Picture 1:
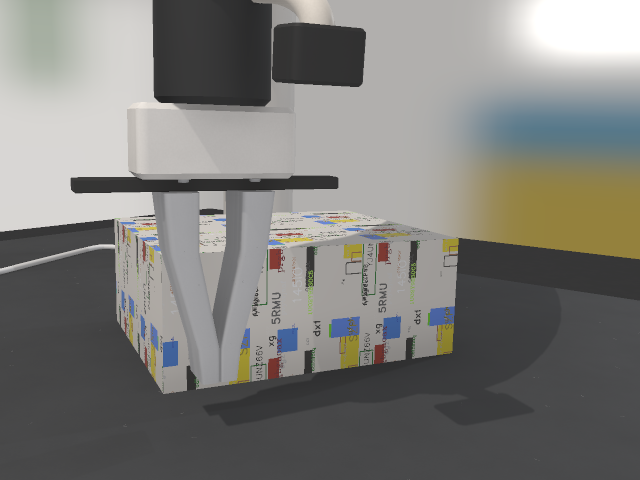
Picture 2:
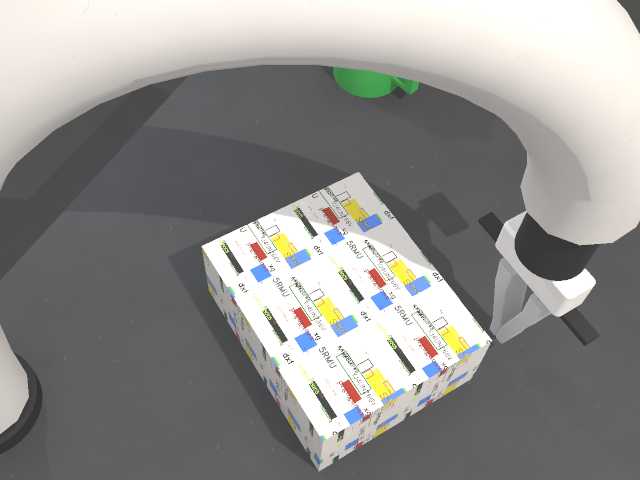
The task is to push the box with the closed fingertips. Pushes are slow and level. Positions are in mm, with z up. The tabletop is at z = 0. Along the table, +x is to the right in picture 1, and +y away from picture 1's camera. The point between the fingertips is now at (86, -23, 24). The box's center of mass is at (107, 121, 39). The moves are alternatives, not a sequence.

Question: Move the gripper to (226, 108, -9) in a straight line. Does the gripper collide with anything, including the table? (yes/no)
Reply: yes

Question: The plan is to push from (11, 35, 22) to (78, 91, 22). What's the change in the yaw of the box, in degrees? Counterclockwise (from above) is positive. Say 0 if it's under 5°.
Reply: 0

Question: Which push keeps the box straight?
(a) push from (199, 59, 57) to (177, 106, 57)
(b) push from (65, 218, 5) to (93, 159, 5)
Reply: (b)

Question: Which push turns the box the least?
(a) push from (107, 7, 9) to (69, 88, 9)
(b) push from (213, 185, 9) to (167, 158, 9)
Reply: (b)

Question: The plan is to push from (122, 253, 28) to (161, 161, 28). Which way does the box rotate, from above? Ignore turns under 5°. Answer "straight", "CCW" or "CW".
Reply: CW

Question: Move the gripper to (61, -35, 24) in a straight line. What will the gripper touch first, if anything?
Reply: Nothing
